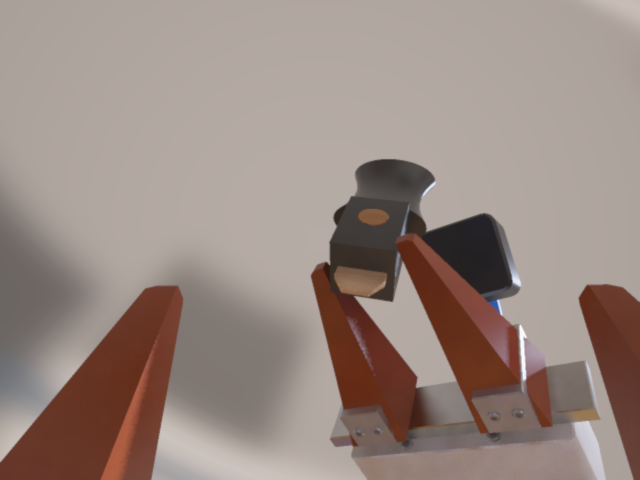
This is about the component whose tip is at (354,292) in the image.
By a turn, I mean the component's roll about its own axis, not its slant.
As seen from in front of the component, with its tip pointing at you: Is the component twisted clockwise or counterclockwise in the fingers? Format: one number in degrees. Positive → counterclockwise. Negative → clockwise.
-30
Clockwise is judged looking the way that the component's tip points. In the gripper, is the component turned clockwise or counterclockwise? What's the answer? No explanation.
counterclockwise
